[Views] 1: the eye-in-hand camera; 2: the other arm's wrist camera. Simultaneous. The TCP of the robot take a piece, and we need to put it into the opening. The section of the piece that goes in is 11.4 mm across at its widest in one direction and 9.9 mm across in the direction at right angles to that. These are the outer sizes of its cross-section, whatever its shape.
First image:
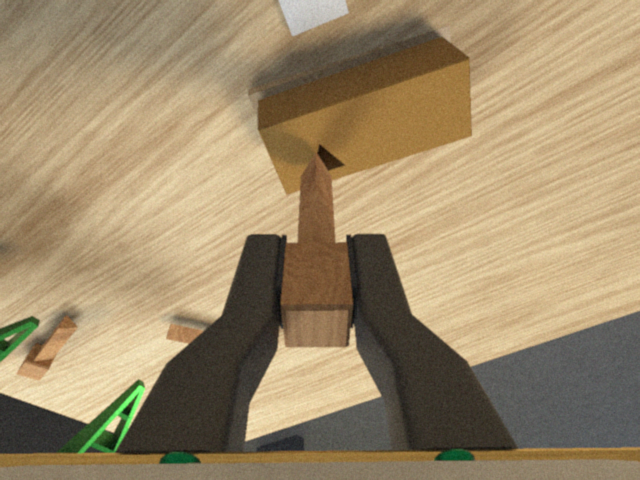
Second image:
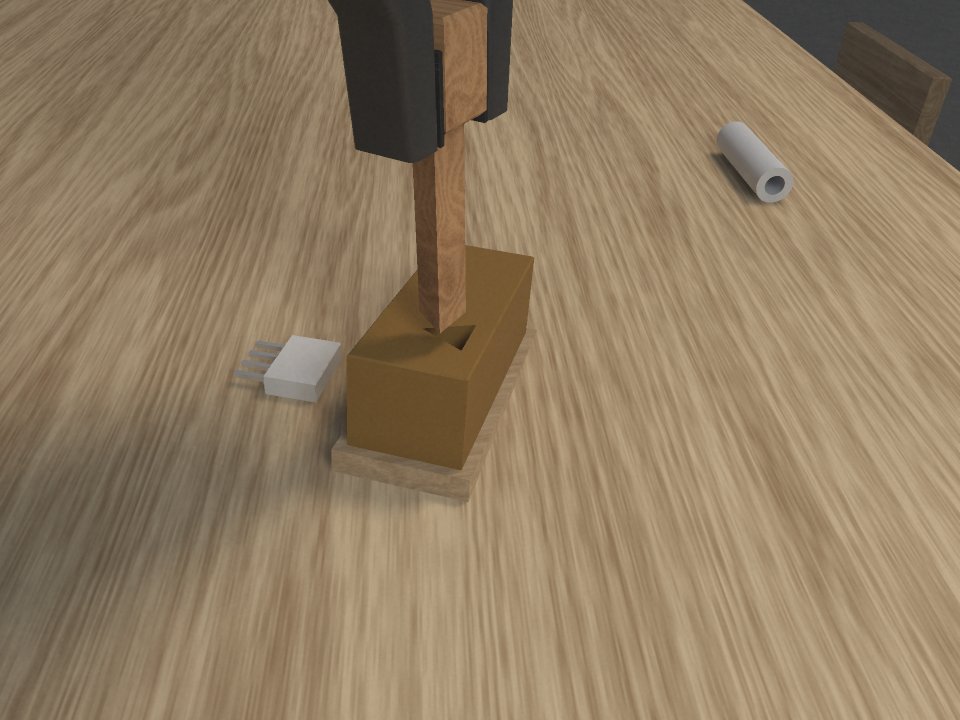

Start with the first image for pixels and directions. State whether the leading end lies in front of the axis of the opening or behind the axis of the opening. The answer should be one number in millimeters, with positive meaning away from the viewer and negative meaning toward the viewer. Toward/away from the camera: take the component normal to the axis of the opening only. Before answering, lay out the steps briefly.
The first image: leading end at (316, 167), opening at (325, 162)
The second image: leading end at (441, 319), opening at (453, 334)
Let g be the gap along the axis, d the offset away from the first image's camera, and s the offset to the right in the first image
s ≈ -3.8 mm
In the first image it looks 1.2 mm out along the axis: 0.51 g + 0.86 d + 0.02 s = 1.2
In the second image it looks 3.4 mm out along the axis: 0.87 g - 0.17 d + 0.46 s = 3.4
Solving: g = 5.6 mm, d = -1.8 mm
=> -1.8
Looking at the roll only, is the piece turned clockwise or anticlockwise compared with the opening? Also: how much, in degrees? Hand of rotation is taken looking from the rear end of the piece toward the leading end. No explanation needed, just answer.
17° clockwise
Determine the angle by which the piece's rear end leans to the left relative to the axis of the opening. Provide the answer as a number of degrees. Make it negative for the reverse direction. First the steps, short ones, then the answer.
Leading end at (316, 167)
50 mm back along its center line: (316, 262)
If it were straight, that would be at (335, 264)
The difference has a component of 18.0 px to the left
At about 3.72 px/mm, that's 18.0 / 3.72 = 4.8 mm
Its rear end leans asin(4.8 / 50) = 6° that way, so its leading end points to the right
=> 6
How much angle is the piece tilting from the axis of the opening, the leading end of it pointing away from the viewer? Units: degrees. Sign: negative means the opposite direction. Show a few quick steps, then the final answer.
Leading end at (316, 167)
50 mm back along its center line: (316, 262)
If it were straight, that would be at (335, 264)
The difference has a component of 5.0 px toward the viewer
At about 2.63 px/mm, that's 5.0 / 2.63 = 1.9 mm
Its rear end leans asin(1.9 / 50) = 2° that way, so its leading end points away from the viewer
=> 2
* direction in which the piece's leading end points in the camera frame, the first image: [-0.01, -0.65, 0.76]
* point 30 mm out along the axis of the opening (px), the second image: (460, 220)
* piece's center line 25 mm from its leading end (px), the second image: (439, 225)
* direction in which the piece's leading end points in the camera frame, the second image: [0.00, 0.81, 0.58]
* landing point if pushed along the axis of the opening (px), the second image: (440, 339)
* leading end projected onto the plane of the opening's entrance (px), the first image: (314, 160)
